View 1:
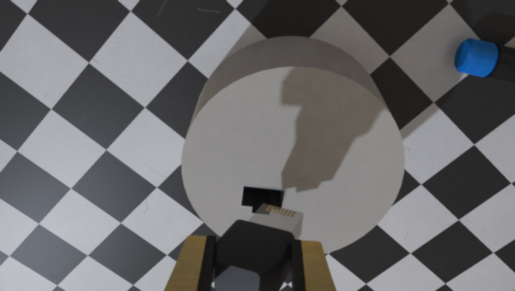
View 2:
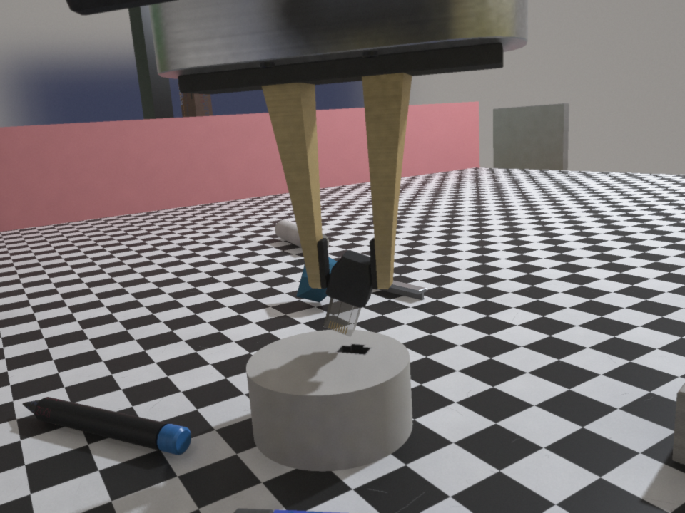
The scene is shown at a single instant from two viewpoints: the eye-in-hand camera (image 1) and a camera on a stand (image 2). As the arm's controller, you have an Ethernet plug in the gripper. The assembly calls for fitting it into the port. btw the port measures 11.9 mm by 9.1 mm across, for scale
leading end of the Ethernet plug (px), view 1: (282, 218)
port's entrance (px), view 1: (262, 198)
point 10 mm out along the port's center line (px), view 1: (262, 218)
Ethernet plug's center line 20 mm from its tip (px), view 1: (256, 254)
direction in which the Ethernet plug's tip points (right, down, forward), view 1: [0.36, -0.30, 0.88]
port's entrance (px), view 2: (353, 350)
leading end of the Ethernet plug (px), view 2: (339, 328)
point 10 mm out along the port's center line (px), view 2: (352, 326)
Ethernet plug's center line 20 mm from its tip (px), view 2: (350, 285)
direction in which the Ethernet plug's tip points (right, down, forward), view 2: [-0.22, 0.87, 0.44]
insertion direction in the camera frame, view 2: [0.07, 0.97, 0.22]
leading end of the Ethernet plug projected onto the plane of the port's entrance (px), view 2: (340, 348)
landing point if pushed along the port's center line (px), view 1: (281, 200)

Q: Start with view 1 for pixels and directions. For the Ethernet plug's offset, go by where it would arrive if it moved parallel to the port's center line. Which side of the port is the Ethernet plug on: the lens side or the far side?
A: the far side

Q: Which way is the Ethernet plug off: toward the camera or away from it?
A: Away from the camera, 0.8 mm.

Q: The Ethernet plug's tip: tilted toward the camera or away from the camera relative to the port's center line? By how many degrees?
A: 10° away

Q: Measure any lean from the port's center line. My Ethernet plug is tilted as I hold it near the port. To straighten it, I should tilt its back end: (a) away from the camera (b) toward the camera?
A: a

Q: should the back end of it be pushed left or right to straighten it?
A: right

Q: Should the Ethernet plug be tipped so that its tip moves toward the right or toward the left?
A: Its tip should move toward the left.

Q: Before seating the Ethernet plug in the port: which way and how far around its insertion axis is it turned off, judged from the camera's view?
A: counterclockwise 5°

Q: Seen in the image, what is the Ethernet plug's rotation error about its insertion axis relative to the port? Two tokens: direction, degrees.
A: anticlockwise 5

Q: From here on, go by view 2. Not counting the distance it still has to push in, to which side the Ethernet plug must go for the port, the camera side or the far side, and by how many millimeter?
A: To the camera side, 2.1 mm.
